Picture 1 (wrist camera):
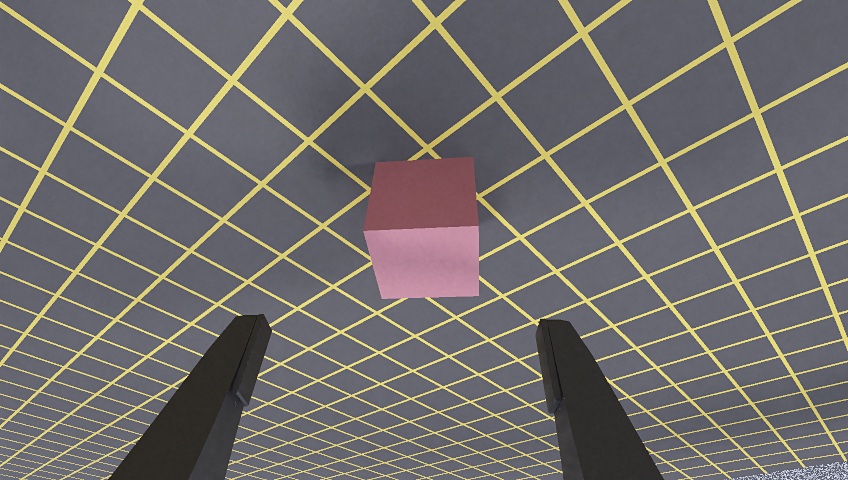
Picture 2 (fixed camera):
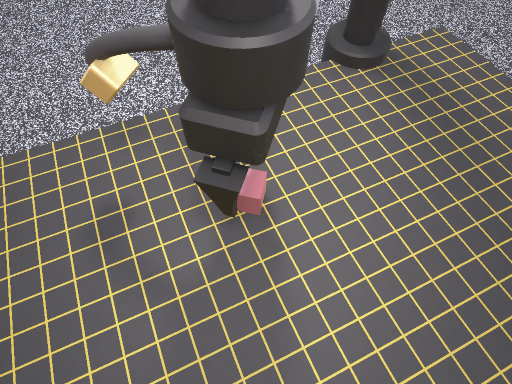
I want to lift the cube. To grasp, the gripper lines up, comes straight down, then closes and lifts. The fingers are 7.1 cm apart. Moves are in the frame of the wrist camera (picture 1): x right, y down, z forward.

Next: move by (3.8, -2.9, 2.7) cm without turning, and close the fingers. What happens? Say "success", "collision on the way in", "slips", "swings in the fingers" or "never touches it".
collision on the way in

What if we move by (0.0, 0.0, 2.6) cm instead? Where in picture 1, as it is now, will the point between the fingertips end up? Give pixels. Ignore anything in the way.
(405, 308)
